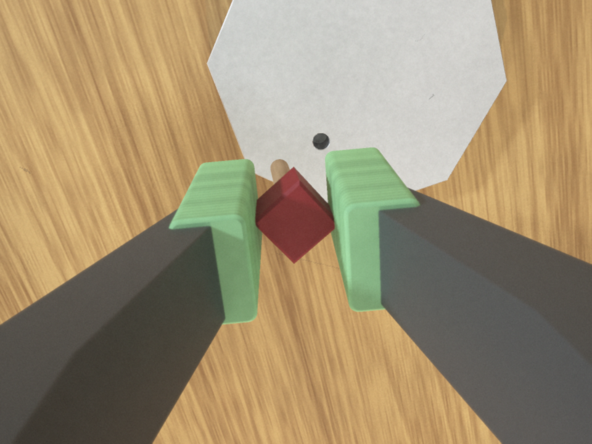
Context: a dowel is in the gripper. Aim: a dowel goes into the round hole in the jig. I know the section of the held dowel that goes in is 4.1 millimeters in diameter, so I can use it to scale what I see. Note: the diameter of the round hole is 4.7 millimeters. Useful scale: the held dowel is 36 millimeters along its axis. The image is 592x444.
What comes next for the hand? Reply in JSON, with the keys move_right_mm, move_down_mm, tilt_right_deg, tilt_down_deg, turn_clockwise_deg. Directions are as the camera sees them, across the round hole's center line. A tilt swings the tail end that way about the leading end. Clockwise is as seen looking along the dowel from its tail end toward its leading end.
{"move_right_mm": 12.3, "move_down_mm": 1.6, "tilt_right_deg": -4, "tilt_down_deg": 1, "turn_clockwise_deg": 0}
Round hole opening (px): (321, 141)
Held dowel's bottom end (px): (279, 167)
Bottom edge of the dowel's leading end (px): (279, 176)
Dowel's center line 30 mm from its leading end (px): (292, 211)
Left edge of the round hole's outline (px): (312, 141)
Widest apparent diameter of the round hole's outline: 17 px
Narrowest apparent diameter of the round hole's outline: 16 px
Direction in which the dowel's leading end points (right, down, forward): [-0.10, -0.34, 0.94]

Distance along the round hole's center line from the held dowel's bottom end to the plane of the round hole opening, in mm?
Unclear from nearly end-on: about 25 to 41 mm. A side view would help.
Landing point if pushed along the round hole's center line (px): (277, 136)
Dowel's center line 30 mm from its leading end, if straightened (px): (281, 214)
